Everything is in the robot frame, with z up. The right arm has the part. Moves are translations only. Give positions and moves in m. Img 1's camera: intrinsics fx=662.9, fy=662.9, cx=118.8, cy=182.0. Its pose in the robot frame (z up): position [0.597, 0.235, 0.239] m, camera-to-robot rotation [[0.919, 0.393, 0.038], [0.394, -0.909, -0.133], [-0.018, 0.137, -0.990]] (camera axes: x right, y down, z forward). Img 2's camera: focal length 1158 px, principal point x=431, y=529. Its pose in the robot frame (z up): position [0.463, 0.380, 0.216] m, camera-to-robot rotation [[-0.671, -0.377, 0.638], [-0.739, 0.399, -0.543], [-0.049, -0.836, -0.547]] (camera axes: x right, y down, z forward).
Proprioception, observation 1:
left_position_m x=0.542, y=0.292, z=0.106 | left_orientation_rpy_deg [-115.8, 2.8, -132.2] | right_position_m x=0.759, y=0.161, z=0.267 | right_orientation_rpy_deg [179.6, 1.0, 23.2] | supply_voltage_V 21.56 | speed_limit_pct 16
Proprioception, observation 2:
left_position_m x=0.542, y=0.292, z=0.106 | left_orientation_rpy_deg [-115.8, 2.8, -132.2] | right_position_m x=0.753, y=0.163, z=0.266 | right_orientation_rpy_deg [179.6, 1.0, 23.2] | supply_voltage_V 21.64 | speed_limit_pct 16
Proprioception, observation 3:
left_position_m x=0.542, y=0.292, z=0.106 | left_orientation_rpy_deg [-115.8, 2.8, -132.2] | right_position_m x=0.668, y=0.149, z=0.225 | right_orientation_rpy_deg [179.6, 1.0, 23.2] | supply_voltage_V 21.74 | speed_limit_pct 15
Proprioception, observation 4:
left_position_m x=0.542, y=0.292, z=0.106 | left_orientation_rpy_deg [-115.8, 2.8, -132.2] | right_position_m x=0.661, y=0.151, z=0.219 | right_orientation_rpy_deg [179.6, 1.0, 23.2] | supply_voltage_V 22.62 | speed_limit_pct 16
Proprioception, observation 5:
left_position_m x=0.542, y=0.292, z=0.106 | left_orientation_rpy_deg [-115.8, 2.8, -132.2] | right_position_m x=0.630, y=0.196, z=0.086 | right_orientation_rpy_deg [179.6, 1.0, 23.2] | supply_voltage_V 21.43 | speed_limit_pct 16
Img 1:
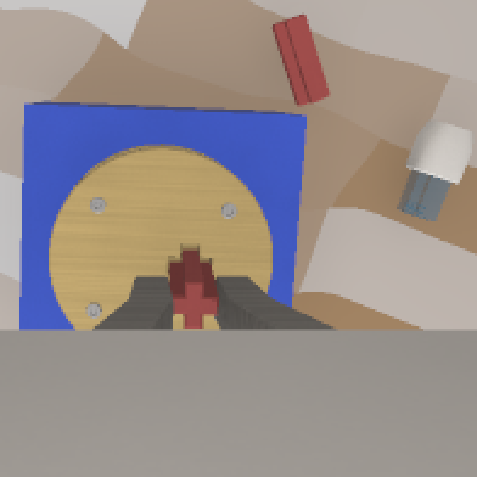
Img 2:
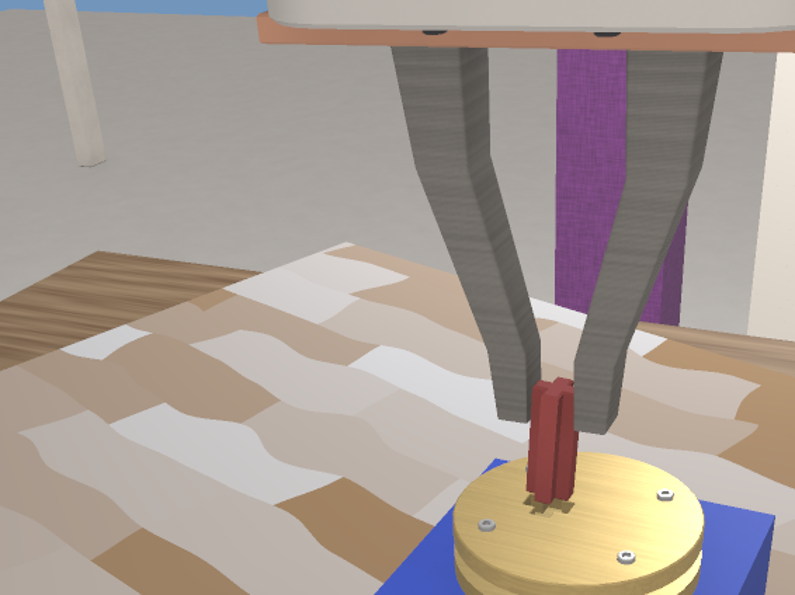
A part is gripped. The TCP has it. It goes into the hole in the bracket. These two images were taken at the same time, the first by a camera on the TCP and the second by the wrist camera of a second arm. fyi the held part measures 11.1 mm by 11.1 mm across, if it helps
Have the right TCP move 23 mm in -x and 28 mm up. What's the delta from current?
x=-0.023, y=0.000, z=0.028
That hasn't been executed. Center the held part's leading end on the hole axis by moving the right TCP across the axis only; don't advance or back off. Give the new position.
x=0.630, y=0.196, z=0.086
